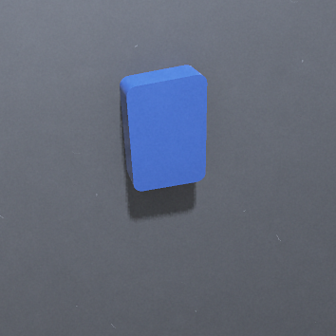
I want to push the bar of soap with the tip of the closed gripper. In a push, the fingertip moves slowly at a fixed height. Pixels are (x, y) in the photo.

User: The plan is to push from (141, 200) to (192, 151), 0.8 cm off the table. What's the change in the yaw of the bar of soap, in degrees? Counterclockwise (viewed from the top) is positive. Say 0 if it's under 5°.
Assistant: 24
